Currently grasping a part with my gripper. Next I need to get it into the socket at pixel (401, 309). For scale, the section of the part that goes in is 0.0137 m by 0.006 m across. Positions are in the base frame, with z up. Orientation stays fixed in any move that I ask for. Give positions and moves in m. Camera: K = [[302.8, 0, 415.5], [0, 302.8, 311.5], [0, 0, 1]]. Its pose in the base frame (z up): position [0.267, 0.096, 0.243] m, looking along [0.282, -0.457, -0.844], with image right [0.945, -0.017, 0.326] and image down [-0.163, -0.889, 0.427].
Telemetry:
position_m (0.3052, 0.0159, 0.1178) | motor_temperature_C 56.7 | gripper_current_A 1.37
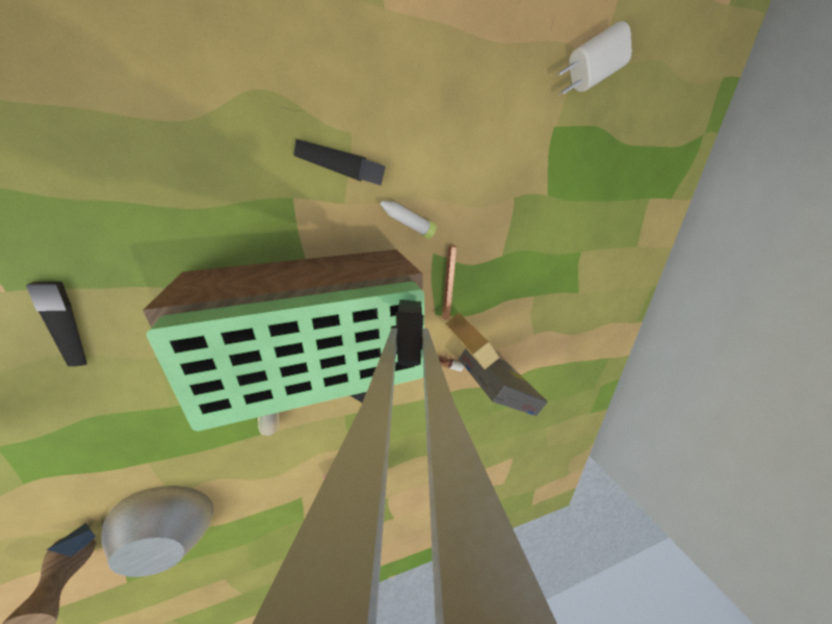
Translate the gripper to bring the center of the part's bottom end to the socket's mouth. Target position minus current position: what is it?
(-0.0046, -0.0041, -0.0029)
